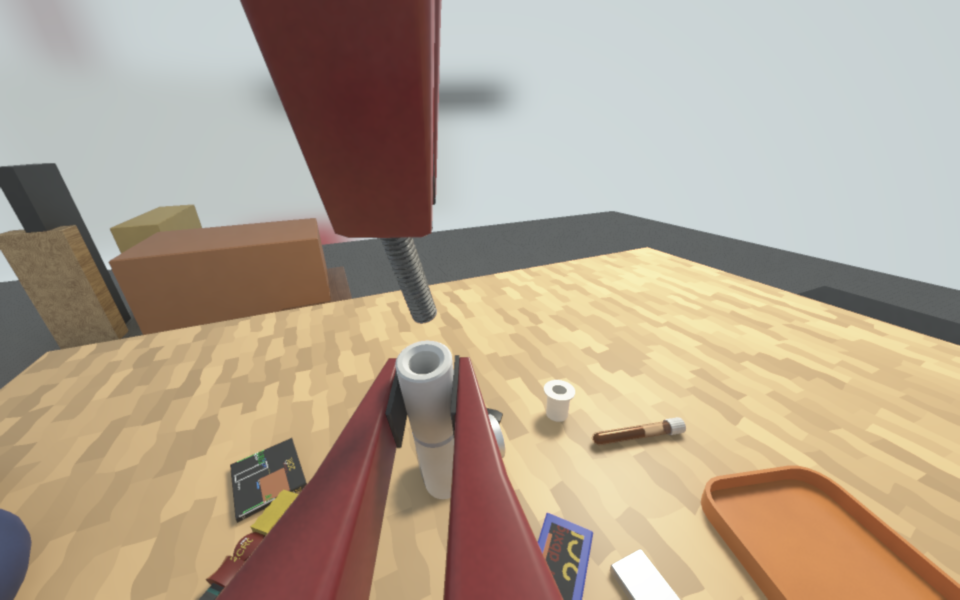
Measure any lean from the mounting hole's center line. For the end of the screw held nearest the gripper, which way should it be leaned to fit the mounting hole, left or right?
right

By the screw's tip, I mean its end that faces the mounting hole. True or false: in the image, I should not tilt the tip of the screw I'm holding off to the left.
False

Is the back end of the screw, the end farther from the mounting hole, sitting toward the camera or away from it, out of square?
Toward the camera

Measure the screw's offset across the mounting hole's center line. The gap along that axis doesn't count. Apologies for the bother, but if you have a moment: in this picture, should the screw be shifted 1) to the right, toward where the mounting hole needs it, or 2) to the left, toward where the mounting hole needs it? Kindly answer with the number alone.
2

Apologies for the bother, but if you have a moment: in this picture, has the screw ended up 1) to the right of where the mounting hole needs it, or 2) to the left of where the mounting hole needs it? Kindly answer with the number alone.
1

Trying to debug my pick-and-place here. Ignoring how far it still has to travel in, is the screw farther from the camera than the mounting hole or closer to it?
Farther

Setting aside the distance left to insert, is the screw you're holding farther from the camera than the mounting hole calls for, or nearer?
Farther

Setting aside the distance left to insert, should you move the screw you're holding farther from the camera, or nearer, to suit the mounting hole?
Nearer
